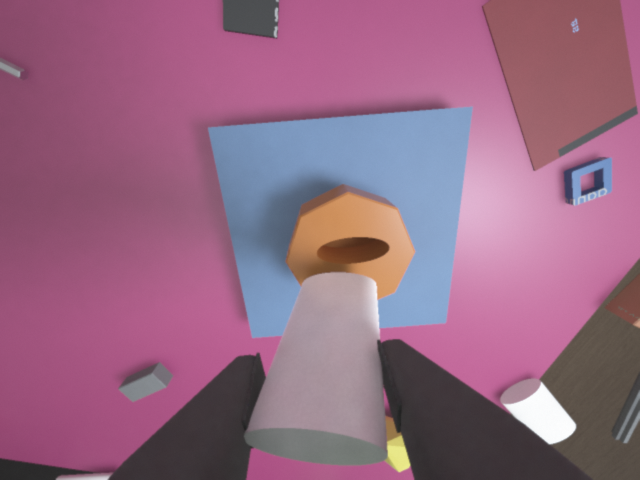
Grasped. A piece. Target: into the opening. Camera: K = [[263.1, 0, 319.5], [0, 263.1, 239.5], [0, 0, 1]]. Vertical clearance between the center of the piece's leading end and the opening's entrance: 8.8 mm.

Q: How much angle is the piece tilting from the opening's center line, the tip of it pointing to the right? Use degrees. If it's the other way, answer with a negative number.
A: 11

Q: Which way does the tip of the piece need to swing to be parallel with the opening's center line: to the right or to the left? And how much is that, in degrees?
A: 11 degrees left

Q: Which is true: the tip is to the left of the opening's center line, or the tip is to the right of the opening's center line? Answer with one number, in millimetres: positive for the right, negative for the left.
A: -10.1

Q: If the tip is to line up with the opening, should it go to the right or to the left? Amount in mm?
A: 10.1 mm right

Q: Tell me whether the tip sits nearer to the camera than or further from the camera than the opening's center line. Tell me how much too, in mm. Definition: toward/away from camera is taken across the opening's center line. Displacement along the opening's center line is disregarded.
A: 10.2 mm further

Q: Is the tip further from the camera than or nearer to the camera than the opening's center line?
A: further

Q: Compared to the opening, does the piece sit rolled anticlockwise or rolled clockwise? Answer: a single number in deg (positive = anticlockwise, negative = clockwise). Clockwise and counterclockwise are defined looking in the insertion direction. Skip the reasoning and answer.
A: 1
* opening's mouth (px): (353, 250)
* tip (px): (338, 284)
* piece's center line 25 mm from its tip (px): (332, 323)
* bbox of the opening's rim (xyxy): [317, 236, 388, 263]
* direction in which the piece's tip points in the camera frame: [0.15, -0.40, 0.90]
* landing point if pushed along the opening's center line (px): (336, 274)
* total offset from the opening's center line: 14.4 mm
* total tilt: 11 degrees
